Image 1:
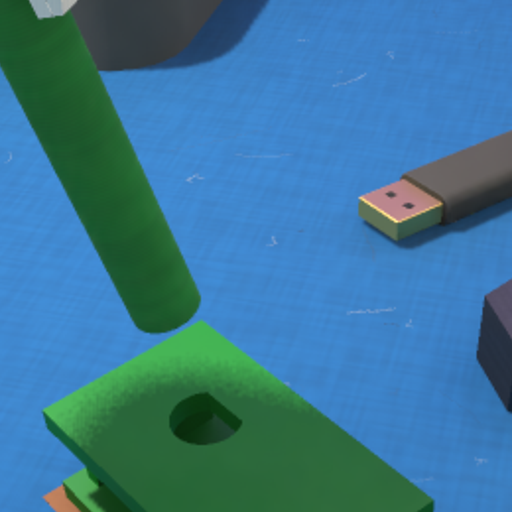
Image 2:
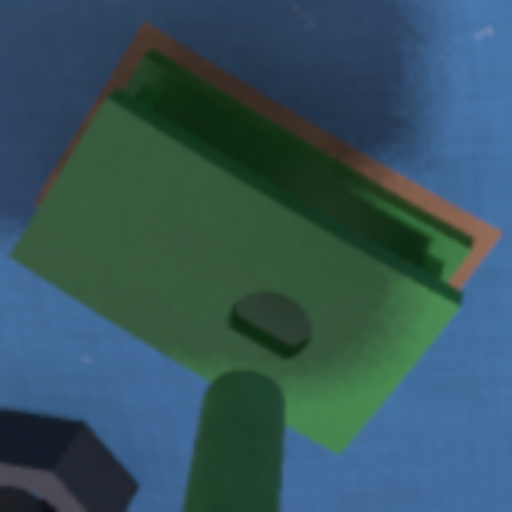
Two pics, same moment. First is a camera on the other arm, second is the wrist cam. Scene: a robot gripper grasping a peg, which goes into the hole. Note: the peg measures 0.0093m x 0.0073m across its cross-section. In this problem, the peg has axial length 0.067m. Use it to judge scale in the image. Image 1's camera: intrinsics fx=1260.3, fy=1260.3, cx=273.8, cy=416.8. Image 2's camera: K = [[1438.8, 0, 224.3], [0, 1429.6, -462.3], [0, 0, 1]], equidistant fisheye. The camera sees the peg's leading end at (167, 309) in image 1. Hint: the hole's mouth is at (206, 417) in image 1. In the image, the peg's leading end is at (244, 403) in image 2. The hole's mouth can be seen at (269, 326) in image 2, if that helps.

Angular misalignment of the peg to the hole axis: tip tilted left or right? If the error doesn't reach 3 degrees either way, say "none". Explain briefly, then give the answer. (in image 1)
Tip at (167, 309)
30 mm back along its center line: (74, 118)
If it were straight, that would be at (131, 102)
The difference has a component of 59.3 px left
At about 8.99 px/mm, that's 59.3 / 8.99 = 6.6 mm
Its back end leans asin(6.6 / 30) = 13° that way, so its tip points right
So: Right

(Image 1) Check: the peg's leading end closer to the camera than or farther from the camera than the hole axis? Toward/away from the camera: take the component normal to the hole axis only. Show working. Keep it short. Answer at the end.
Image 1: tip at (167, 309), hole at (206, 417)
Image 2: tip at (244, 403), hole at (269, 326)
Let g be the gap along the axis, d the offset away from image 1's camera, and s the offset to the right in image 1
s ≈ -2.8 mm
In image 1 it looks 14.5 mm out along the axis: 0.72 g + 0.69 d + 0.01 s = 14.5
In image 2 it looks 1.0 mm across the axis (right is positive): 0.76 d - 0.65 s = 1.0
Solving: g = 21.2 mm, d = -1.1 mm
So: Closer

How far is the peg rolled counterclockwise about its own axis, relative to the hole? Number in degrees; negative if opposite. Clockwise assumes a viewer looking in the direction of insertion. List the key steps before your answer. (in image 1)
Across its tip, its midline runs from (137, 307) to (198, 311)
Matched to the hole, that would run from (147, 295) to (187, 323)
So it's rolled about 28° counterclockwise
So: 28

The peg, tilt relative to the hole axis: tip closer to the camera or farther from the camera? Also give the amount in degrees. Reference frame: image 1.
Farther, 1 degree

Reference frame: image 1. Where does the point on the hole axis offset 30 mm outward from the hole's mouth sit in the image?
(179, 245)

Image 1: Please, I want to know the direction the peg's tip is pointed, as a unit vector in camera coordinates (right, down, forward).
[0.29, 0.65, 0.71]

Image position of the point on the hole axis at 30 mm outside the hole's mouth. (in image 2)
(207, 460)

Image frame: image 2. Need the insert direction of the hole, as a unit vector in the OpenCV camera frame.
[0.25, 0.00, 0.97]

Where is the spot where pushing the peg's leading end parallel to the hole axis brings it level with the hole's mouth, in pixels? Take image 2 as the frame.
(284, 313)

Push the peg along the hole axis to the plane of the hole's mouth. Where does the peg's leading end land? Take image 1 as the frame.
(187, 426)
